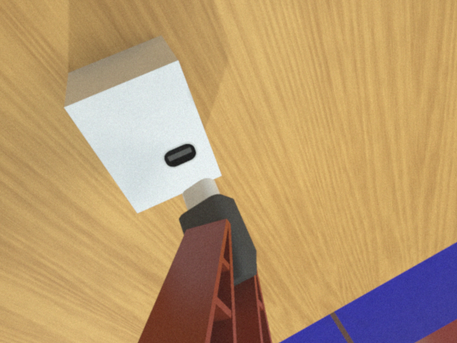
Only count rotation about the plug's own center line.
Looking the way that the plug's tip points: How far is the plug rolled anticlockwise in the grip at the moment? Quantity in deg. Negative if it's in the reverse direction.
13
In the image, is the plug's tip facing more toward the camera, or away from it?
away
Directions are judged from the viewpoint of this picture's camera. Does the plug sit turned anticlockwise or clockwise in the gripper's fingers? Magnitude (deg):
anticlockwise, 13°
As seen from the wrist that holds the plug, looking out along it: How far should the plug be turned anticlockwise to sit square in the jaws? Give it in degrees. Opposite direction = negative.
-13
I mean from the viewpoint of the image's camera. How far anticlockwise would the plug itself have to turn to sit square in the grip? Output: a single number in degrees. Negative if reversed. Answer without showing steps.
-13
